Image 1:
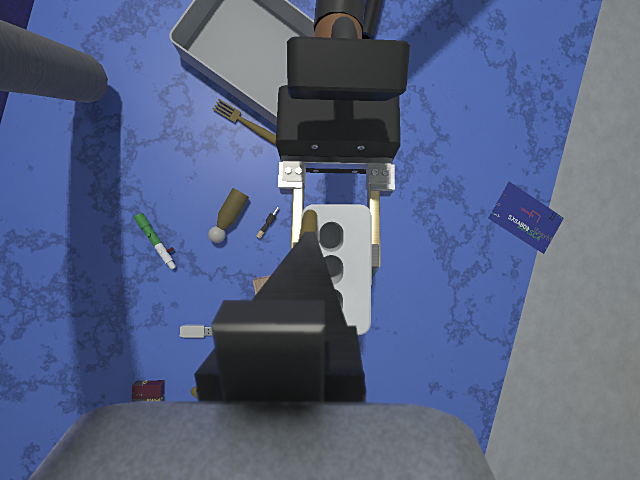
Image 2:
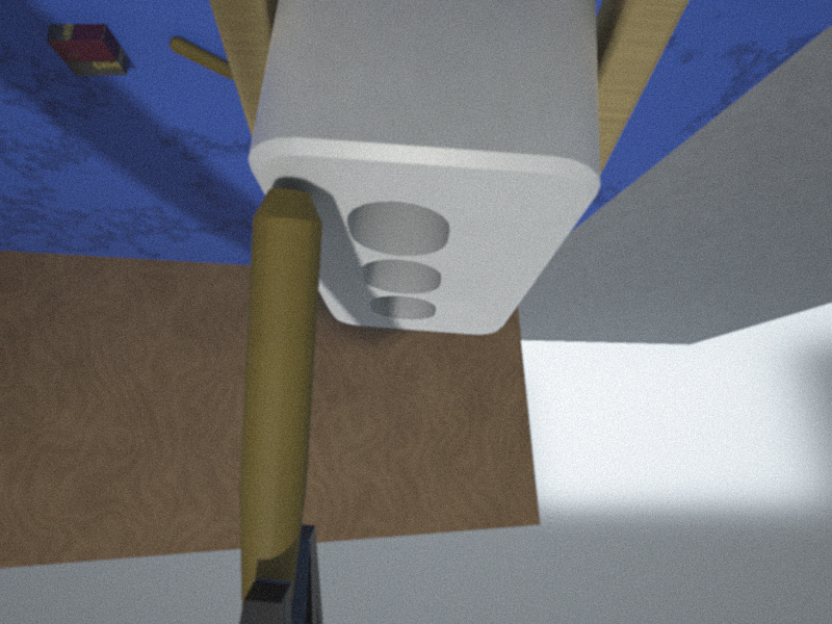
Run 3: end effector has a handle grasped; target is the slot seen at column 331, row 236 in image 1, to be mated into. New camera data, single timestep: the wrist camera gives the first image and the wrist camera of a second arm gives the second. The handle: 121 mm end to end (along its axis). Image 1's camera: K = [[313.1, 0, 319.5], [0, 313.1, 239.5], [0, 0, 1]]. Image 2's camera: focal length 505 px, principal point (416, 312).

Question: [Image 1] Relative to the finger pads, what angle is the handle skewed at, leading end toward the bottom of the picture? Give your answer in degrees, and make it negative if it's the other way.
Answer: 0
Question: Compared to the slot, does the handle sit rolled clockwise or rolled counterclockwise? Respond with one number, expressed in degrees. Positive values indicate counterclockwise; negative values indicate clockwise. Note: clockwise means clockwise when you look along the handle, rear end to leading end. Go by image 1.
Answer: -18
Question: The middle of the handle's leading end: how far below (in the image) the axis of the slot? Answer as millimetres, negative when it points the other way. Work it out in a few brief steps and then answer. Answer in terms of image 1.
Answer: Leading end at (309, 217), slot at (331, 236)
Gap along the axis ≈ 1.5 mm
Pushed straight in, it lands at (309, 217)
Its miss has a component of 19.7 px toward the top of the picture
Scale that way ≈ 1.47 px/mm
Offset = 19.7 / 1.47 = 13.4 mm
So: -13.4
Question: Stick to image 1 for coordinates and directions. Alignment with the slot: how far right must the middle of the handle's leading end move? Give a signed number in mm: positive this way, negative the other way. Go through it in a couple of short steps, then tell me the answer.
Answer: Leading end at (309, 217), slot at (331, 236)
Gap along the axis ≈ 1.5 mm
Pushed straight in, it lands at (309, 217)
Its miss has a component of 21.7 px left
Scale that way ≈ 1.47 px/mm
Offset = 21.7 / 1.47 = 14.8 mm
So: 14.8
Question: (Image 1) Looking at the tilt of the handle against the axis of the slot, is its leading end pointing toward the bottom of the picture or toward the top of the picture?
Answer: up
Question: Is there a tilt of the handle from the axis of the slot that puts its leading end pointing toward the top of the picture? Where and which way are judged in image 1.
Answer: yes
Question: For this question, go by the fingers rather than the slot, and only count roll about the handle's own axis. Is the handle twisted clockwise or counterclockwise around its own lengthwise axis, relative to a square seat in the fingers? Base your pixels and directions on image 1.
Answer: clockwise
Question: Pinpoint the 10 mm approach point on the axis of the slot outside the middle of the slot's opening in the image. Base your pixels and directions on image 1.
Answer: (331, 237)
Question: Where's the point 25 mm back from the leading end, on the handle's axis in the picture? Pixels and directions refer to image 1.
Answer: (308, 230)
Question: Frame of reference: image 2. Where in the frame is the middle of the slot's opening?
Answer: (398, 231)
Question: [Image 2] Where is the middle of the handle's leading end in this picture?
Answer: (289, 193)
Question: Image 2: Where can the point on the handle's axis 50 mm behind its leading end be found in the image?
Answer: (270, 537)
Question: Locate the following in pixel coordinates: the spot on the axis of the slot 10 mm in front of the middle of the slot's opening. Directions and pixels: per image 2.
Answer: (393, 289)
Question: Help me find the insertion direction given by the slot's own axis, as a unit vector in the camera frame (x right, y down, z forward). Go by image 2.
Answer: [0.08, -0.96, 0.27]
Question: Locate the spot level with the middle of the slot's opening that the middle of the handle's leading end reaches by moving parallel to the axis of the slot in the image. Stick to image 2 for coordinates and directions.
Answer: (290, 183)
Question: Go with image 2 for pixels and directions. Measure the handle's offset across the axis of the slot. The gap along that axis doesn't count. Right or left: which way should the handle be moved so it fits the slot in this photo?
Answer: right
